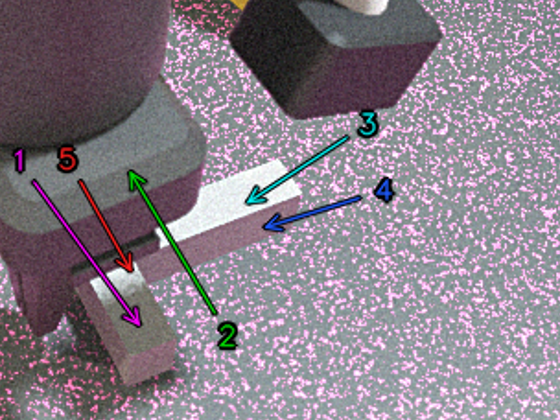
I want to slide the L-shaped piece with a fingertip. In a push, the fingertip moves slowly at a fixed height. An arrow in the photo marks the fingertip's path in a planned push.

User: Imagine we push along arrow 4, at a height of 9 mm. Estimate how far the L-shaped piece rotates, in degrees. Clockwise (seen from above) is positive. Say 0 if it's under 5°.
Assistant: 0
